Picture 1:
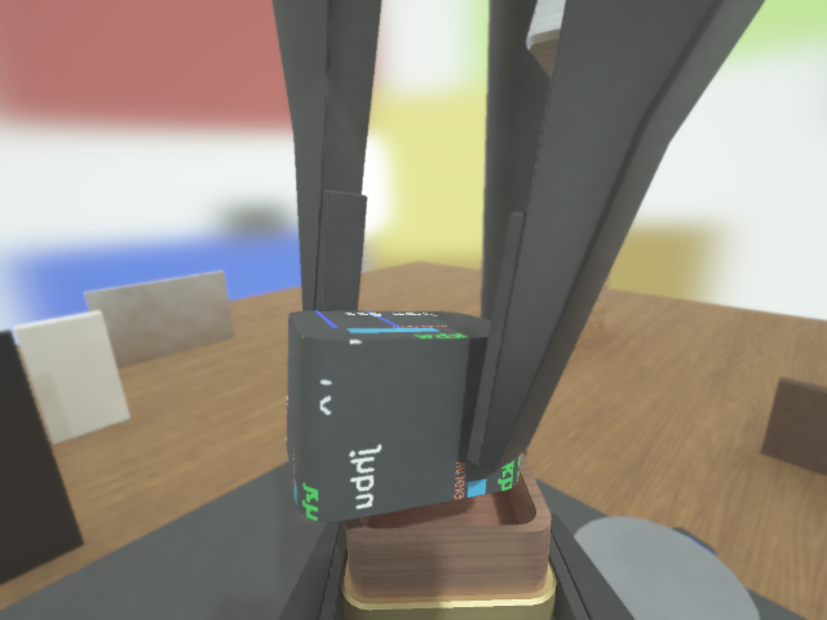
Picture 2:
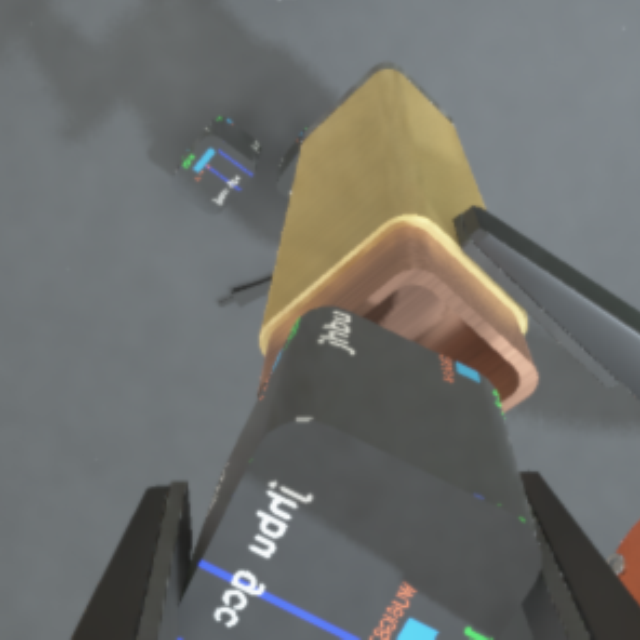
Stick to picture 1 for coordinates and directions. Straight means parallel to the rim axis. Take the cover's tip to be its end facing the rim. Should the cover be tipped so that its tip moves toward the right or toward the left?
Its tip should move toward the right.

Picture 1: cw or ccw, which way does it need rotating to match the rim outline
cw

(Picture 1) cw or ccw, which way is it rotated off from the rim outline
ccw

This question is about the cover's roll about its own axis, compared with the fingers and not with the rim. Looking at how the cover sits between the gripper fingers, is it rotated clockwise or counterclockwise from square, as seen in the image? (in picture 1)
Clockwise

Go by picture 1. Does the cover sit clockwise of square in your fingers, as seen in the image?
Yes

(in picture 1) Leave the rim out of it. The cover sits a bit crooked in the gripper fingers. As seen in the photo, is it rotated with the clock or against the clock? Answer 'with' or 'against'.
with

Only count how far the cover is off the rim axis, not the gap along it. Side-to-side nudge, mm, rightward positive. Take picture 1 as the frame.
9.5 mm

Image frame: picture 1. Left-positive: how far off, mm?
9.5 mm

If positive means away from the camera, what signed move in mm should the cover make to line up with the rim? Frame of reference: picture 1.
+0.6 mm

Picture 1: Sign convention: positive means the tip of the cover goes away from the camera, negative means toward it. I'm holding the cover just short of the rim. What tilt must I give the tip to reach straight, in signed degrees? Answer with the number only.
8
